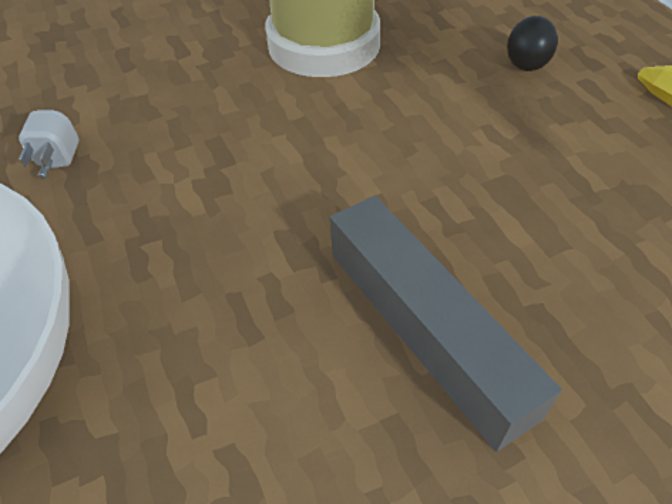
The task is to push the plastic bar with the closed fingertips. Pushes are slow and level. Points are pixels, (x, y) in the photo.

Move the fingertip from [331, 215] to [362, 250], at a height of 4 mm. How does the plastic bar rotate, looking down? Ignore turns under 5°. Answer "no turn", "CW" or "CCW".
no turn
